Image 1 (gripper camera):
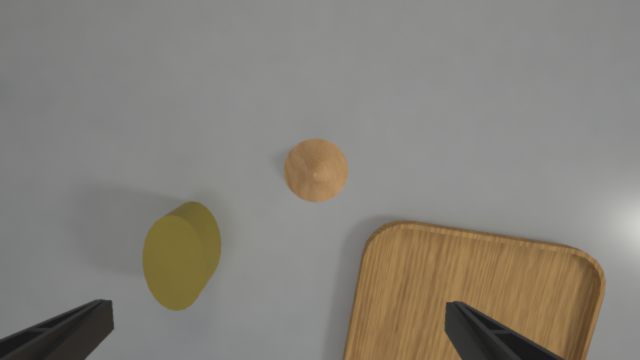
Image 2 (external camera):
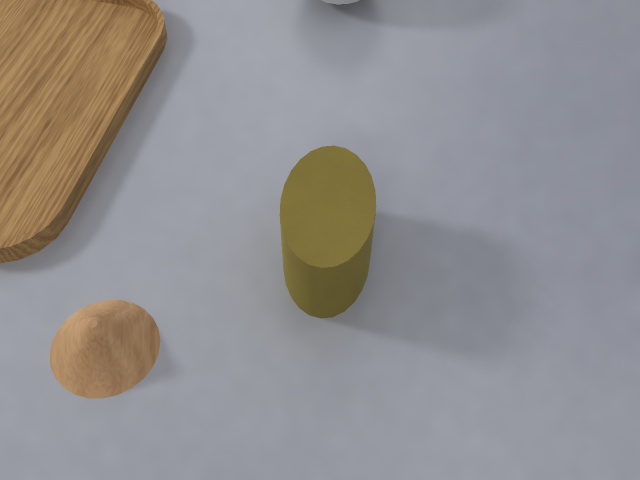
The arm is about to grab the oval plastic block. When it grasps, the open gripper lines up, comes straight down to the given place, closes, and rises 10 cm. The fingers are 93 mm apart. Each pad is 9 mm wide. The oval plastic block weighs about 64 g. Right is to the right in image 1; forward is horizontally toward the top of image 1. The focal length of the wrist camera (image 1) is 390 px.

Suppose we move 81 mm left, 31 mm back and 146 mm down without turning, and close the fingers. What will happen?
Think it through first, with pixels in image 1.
Open fingertips: (109, 248) and (249, 249)
Their height above the table: 16 mm
Way in: clear.
The fingers overlap it by 23 mm from their tips.
Width at the pads: 37 mm
Once gripped, the pads press on it head-on.
Weight: about 64 g
Center of mass: (184, 252), 2 mm horizontally from the middle of where it's gripped
The pads can hold that.
Answer: It's held firmly, and lifts cleanly.
